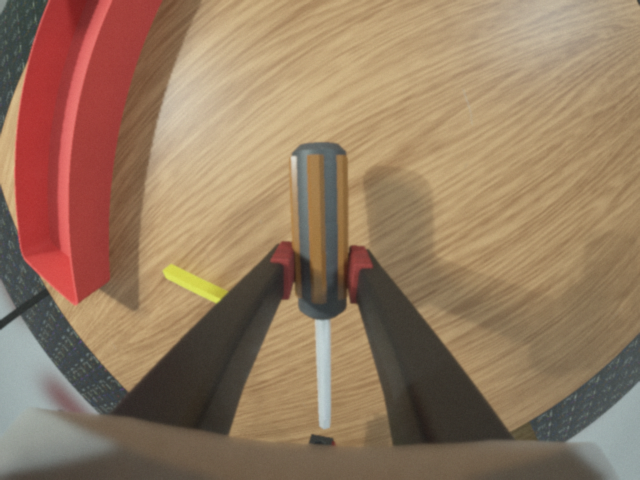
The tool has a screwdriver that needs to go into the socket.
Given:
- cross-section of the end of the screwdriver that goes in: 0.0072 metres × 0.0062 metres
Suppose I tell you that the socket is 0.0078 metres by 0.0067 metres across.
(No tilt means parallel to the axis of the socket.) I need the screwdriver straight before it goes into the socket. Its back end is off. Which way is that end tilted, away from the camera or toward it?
Toward the camera.

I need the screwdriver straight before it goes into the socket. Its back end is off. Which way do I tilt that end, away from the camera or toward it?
Away from the camera.

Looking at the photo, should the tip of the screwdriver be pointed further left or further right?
It should be pointed further left.

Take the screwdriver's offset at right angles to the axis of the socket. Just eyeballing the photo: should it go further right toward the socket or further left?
It should go further left.

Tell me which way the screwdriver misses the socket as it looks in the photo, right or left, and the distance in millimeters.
Right, 1.7 millimeters

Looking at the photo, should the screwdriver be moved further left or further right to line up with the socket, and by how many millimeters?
Further left, 1.7 mm
